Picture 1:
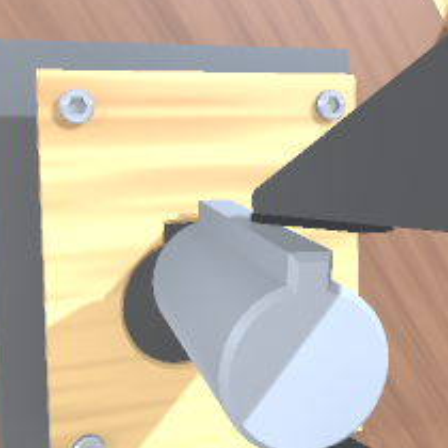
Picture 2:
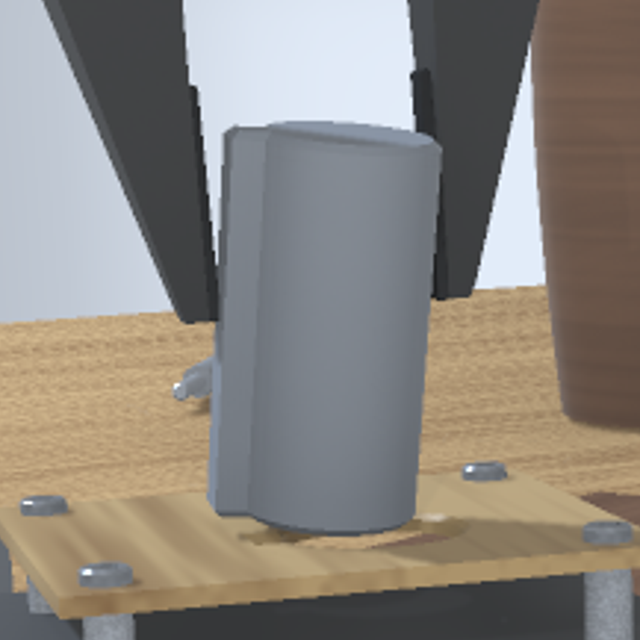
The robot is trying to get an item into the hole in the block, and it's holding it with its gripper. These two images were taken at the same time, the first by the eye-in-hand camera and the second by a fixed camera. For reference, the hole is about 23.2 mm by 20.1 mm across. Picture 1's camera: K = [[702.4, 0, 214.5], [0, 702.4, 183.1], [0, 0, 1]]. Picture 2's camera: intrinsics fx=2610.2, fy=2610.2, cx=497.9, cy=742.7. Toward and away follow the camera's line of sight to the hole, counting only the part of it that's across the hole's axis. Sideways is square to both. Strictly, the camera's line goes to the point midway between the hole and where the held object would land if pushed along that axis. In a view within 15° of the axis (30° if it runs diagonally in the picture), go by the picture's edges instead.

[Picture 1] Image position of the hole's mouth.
[184, 304]
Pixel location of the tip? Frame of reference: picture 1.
[211, 277]
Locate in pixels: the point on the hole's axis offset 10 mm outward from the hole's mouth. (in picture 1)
[206, 317]
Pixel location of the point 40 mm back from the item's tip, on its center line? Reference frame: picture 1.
[305, 368]
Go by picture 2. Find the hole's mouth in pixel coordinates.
[373, 529]
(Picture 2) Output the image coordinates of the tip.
[326, 513]
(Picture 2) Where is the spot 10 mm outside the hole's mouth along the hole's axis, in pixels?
[369, 438]
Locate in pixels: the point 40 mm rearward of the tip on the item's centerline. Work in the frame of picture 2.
[349, 144]
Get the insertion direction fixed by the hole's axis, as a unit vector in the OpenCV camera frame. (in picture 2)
[0.03, 0.96, 0.26]
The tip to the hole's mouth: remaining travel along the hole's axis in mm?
1 mm
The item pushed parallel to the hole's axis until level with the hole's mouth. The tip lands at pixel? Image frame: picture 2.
[327, 526]
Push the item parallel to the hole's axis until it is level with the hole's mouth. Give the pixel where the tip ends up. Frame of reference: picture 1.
[208, 276]
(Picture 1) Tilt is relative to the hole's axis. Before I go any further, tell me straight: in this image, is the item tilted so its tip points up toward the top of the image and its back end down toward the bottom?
Yes
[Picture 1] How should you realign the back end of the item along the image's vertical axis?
Tilt it up
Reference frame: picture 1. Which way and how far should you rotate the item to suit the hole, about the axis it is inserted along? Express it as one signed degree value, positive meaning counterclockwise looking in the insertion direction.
+2°
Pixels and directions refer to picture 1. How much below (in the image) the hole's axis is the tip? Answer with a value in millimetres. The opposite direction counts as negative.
-6
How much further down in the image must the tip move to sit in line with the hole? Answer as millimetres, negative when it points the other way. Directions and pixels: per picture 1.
+6
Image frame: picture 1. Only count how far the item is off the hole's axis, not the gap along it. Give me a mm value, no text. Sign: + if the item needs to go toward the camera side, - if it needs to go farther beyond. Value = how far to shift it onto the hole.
1
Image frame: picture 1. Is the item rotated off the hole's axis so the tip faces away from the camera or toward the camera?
away
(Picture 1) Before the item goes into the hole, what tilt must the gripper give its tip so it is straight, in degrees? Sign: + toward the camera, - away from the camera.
+4°
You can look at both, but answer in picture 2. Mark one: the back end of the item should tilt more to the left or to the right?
left
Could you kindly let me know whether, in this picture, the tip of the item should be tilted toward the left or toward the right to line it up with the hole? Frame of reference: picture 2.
The tip should be tilted toward the right.
